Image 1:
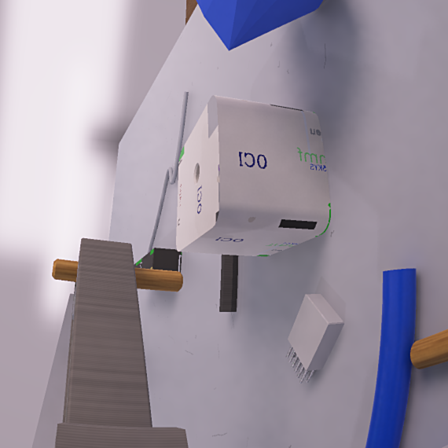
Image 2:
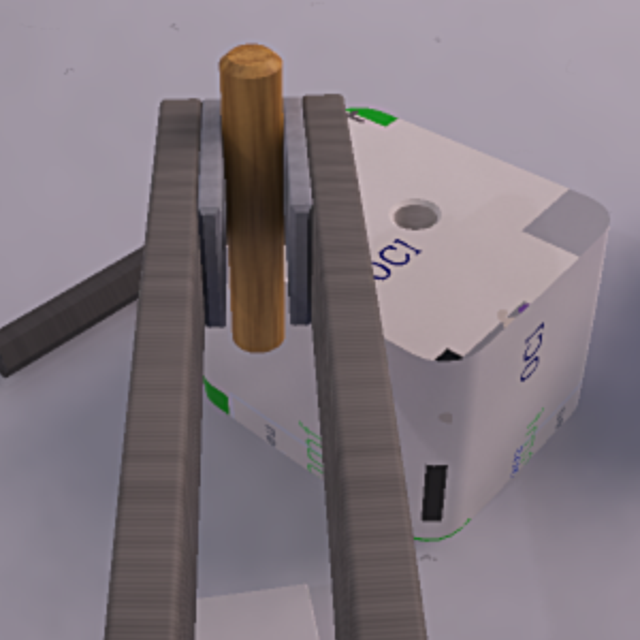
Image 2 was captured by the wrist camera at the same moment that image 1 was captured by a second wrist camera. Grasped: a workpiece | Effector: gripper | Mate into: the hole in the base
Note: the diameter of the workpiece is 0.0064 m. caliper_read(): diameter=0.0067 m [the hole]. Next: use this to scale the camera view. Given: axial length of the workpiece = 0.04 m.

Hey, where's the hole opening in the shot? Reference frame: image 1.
(196, 173)
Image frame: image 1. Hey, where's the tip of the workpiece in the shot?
(181, 281)
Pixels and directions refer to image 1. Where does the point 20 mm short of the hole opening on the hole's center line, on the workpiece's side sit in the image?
(141, 168)
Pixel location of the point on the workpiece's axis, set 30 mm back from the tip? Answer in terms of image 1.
(84, 272)
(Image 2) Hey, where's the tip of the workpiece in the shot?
(258, 340)
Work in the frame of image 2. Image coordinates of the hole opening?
(415, 214)
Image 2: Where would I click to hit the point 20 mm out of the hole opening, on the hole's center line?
(417, 98)
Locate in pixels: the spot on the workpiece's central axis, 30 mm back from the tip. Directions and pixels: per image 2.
(252, 135)
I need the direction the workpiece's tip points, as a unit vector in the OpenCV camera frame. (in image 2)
[0.05, 0.86, 0.51]
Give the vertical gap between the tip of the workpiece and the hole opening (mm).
6.0 mm
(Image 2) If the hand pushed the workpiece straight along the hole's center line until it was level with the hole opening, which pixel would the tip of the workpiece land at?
(261, 374)
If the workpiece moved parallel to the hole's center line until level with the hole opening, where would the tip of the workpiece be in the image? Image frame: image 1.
(199, 282)
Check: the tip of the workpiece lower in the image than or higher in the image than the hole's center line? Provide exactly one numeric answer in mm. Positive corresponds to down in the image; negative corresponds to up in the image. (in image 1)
36.5
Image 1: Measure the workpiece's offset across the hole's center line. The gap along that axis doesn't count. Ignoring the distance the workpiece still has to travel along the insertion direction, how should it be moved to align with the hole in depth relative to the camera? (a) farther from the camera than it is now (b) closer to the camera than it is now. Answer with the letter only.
a
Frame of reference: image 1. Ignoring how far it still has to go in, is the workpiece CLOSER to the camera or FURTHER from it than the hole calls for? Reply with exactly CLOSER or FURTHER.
CLOSER
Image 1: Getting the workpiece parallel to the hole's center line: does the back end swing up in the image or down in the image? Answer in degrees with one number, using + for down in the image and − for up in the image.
1
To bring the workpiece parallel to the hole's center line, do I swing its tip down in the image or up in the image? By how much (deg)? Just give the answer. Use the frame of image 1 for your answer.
up, 1°
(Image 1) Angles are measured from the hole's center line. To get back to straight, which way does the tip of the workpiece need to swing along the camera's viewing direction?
Toward the camera
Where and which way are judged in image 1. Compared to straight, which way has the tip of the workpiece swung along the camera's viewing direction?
Away from the camera
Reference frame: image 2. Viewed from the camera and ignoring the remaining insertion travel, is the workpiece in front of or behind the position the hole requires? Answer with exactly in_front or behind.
in_front
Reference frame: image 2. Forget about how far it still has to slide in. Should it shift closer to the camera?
No
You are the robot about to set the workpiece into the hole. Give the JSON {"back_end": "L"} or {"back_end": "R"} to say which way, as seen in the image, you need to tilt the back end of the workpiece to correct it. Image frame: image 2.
{"back_end": "L"}
